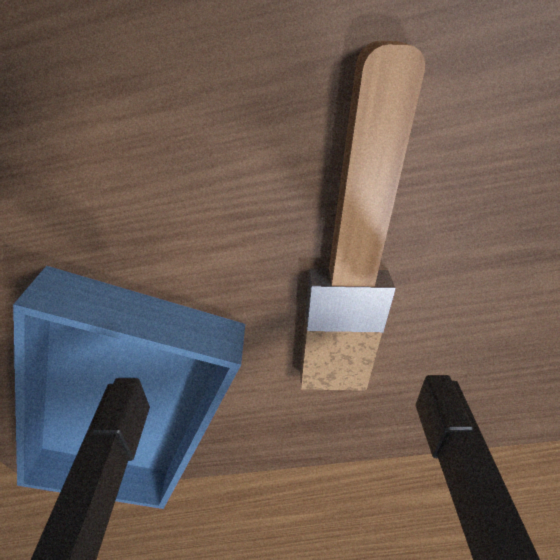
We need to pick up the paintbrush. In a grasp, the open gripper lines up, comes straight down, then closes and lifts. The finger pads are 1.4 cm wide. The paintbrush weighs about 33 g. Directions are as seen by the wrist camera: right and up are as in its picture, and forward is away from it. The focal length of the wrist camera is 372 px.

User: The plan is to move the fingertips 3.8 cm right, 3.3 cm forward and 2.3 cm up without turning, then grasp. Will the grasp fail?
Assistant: Yes
